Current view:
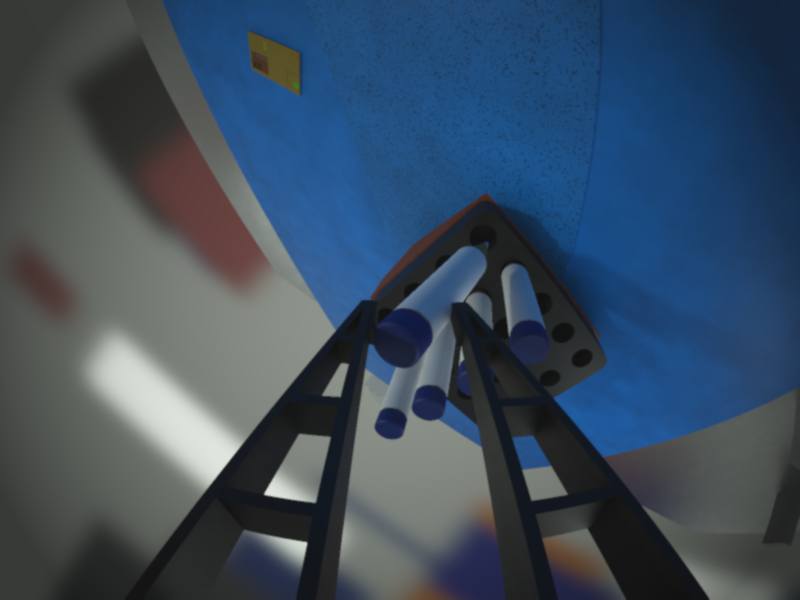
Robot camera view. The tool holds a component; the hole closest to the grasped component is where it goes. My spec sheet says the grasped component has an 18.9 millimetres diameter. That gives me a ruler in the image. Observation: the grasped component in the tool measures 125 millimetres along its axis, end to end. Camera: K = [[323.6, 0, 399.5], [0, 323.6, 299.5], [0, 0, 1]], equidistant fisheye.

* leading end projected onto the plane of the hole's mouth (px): (486, 238)
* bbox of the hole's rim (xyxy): [469, 224, 497, 251]
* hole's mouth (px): (483, 237)
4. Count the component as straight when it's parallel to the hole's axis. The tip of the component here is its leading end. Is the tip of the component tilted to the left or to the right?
The tip is tilted to the right.
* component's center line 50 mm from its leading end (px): (463, 270)
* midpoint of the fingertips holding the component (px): (414, 309)
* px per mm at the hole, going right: 1.4
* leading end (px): (487, 243)
